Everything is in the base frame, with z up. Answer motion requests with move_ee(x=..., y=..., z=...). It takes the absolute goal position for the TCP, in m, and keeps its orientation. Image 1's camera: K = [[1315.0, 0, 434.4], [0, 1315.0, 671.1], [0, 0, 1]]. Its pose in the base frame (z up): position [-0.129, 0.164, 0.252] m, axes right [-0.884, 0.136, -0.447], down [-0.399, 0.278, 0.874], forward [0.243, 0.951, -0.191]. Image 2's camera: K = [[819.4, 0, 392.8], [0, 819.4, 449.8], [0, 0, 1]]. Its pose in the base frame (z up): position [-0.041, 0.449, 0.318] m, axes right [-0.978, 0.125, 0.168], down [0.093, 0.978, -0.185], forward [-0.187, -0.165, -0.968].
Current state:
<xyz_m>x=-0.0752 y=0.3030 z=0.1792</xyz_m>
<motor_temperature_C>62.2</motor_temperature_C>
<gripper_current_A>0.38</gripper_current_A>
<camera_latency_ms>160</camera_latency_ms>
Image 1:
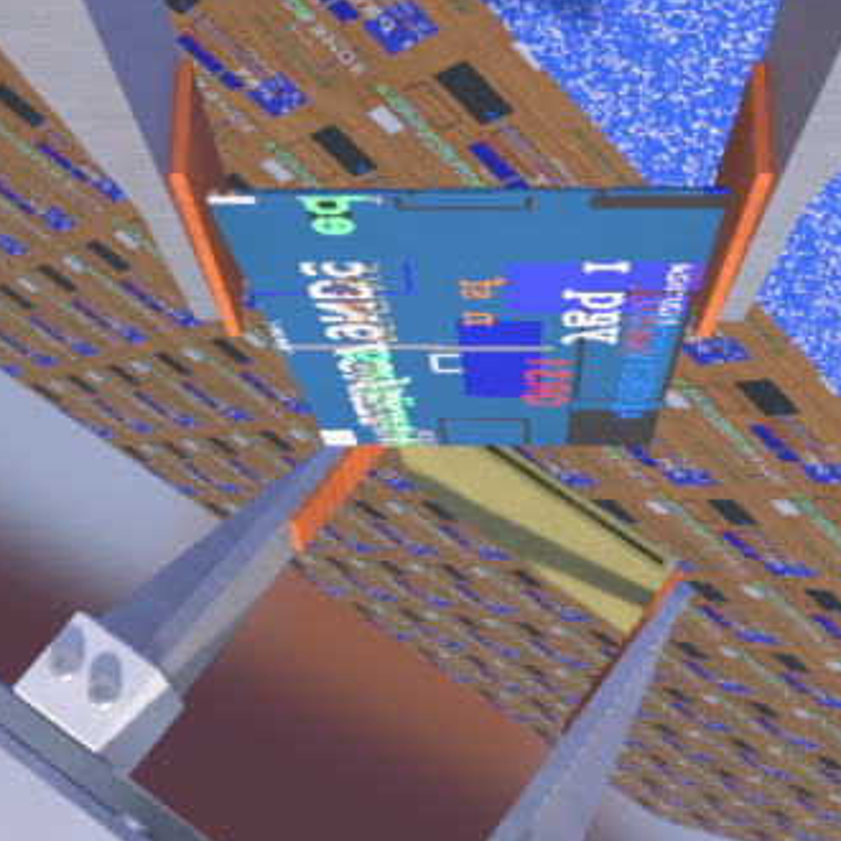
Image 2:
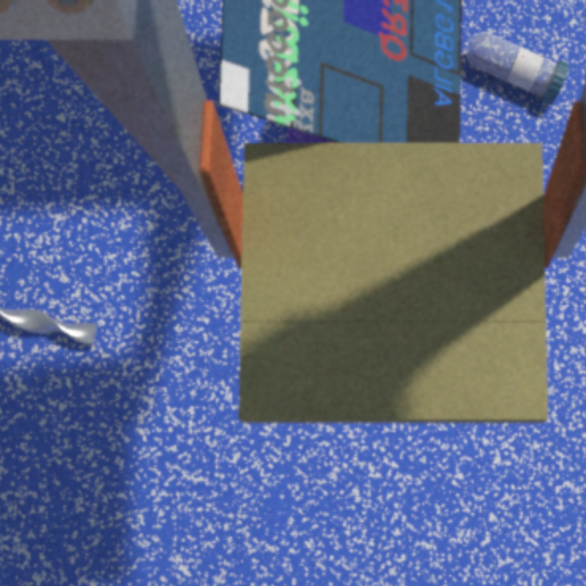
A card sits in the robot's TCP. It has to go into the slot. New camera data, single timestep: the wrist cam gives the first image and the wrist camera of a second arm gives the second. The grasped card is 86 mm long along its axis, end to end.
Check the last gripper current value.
0.38 A

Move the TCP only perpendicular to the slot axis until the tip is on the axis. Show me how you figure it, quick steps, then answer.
Now at x=-0.0752 y=0.3030 z=0.1792
Move by x=-0.0082 y=0.0011 z=0.0015
x: -0.0752 - 0.0082 = -0.0834
y: 0.3030 + 0.0011 = 0.3041
z: 0.1792 + 0.0015 = 0.1807
=> move_ee(x=-0.0834, y=0.3041, z=0.1807)
